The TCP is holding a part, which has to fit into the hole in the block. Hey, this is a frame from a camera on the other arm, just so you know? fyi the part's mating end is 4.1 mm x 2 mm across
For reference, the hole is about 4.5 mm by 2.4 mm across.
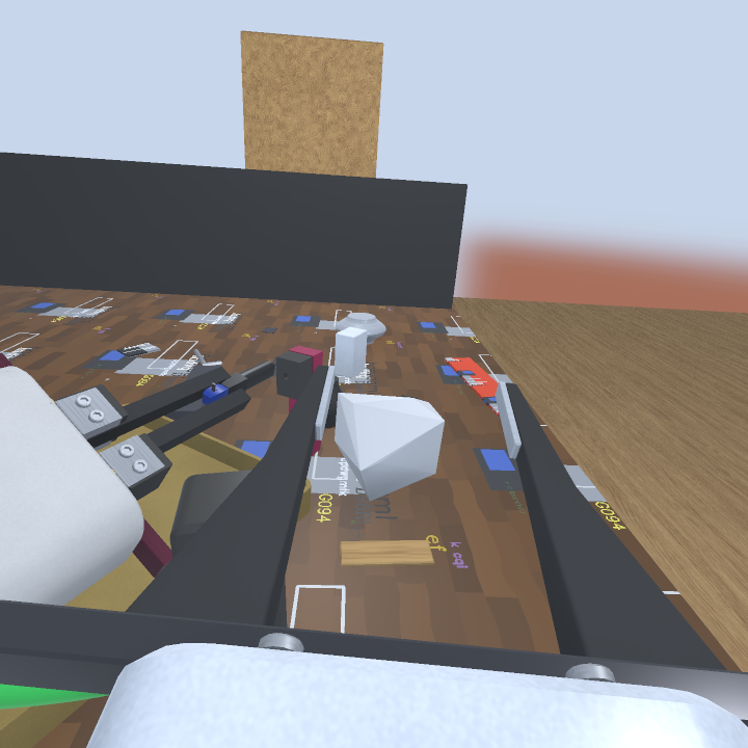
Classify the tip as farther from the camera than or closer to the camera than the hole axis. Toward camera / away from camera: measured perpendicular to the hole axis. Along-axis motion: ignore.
Closer
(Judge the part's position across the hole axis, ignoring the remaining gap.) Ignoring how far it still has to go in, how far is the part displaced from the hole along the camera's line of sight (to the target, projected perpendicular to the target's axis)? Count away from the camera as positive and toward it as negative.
-4.5 mm
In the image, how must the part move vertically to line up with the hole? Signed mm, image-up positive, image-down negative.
-8.2 mm
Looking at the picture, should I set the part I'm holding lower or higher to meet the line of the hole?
lower
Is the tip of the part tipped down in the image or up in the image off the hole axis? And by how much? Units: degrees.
1° up
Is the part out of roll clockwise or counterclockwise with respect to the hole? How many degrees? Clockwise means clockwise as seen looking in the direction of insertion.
Can't tell exactly from this view: somewhere between 37° clockwise and 10° counterclockwise. I'd look again from closer, or from another side.
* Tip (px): [275, 365]
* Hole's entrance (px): [285, 376]
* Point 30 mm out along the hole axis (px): [252, 393]
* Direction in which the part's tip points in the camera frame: [0.46, -0.33, 0.82]
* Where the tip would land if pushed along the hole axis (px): [284, 361]
